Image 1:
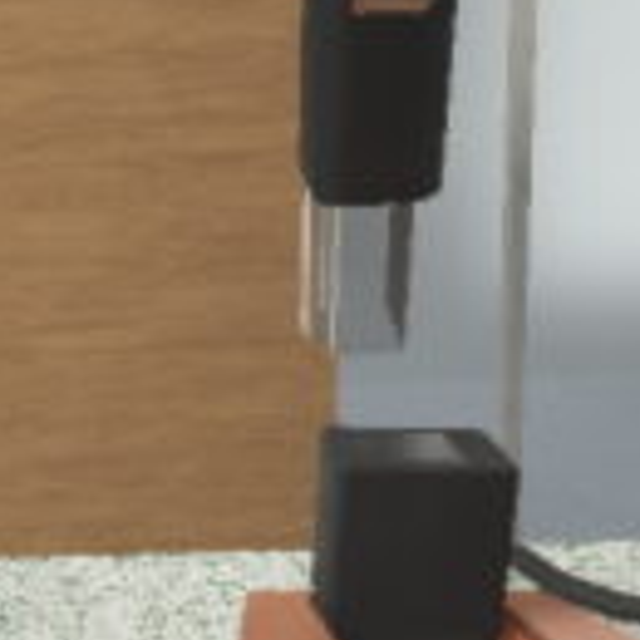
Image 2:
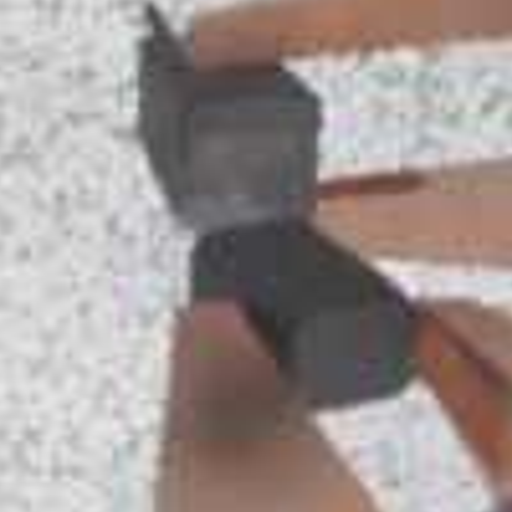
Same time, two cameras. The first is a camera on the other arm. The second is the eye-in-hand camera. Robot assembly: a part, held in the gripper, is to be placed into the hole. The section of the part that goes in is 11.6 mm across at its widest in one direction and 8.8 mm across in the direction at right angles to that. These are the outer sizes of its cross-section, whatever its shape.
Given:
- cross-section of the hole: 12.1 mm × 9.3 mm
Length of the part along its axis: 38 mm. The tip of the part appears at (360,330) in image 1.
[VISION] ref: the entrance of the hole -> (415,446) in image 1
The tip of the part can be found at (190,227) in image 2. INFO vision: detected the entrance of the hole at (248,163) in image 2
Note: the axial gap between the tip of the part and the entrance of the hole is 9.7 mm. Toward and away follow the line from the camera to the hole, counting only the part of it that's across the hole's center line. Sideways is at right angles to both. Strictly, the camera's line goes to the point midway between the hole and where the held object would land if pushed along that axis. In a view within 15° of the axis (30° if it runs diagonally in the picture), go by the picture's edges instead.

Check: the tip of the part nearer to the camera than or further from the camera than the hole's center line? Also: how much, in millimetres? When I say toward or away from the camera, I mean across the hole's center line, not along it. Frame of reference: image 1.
further, 7.3 mm
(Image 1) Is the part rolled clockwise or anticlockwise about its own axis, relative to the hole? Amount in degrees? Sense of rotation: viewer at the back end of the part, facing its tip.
anticlockwise, 3°
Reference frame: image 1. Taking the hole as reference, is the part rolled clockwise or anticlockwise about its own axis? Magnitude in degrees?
anticlockwise, 3°
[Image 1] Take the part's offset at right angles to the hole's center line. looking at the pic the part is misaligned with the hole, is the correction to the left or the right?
to the right
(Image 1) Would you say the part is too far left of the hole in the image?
Yes
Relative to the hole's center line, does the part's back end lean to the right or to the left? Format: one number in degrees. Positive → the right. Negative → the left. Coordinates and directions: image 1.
-1
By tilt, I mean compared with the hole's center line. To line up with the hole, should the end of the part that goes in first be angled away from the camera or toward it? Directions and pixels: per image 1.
toward
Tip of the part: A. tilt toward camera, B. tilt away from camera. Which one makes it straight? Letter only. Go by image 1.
A
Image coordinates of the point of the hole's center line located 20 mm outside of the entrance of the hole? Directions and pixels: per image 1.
(435,229)
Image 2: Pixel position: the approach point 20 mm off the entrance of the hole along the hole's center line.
(280,208)
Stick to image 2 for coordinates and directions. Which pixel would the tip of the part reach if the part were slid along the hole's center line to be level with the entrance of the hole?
(179,205)
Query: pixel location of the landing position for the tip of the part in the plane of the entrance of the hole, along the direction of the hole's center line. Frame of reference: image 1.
(352,427)
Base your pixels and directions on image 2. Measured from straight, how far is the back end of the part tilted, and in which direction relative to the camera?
12°, away from the camera
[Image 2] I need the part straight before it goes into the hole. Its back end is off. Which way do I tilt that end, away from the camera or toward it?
Toward the camera.
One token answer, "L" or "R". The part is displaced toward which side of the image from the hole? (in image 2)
L
